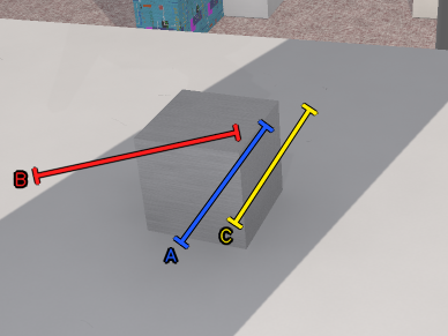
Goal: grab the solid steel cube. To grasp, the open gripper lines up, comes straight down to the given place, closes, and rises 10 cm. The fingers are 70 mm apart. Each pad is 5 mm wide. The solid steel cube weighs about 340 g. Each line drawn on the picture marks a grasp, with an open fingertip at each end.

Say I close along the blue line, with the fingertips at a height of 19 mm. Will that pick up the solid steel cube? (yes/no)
yes
